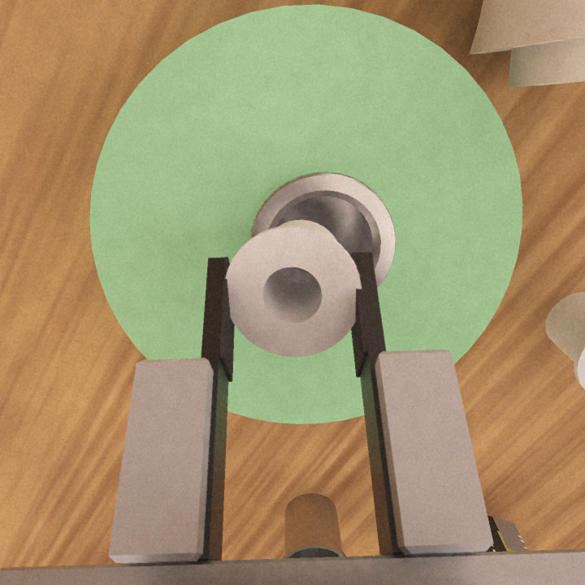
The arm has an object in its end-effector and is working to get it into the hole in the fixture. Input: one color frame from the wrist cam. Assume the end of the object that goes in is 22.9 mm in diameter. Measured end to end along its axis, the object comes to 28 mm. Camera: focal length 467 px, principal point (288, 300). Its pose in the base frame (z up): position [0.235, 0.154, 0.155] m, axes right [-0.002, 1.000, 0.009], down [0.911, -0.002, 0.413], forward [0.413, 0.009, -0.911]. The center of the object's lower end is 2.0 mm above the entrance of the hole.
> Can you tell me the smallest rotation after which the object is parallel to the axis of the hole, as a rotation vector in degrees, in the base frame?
[-6, 3, 0]
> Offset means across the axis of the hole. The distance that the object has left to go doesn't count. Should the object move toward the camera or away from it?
toward
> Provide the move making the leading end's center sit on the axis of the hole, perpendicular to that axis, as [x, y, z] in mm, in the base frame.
[-2.8, 6.3, 0.0]
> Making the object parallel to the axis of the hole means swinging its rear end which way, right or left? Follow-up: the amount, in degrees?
5° right
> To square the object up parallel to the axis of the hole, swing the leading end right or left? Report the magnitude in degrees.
5° left
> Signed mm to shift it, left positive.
-7 mm
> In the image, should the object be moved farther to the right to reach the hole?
Yes
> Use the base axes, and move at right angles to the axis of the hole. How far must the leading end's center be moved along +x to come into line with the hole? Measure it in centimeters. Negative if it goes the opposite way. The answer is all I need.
-0.3
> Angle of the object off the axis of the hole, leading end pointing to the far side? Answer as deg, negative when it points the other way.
+4
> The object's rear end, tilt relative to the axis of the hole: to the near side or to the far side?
Near side
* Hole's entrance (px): (323, 248)
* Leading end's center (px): (300, 260)
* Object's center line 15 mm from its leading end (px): (296, 277)
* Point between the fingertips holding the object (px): (290, 271)
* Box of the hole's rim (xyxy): [272, 198, 373, 294]
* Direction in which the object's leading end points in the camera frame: [0.09, -0.36, 0.93]
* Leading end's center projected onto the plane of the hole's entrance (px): (300, 258)
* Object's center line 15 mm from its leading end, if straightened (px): (302, 280)
